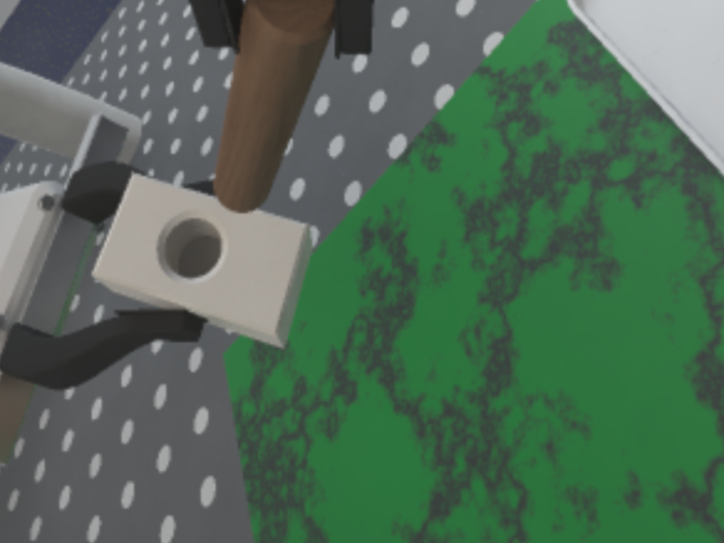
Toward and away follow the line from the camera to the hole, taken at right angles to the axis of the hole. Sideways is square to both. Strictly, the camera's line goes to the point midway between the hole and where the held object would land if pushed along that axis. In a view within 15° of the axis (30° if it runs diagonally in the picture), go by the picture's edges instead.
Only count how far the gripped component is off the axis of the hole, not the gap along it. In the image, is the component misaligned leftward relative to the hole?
No
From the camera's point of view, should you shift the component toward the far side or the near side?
The near side
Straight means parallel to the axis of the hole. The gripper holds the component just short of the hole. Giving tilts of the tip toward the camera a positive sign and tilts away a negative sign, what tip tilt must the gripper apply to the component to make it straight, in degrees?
+5.7°
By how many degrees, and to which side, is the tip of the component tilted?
9.7° to the left
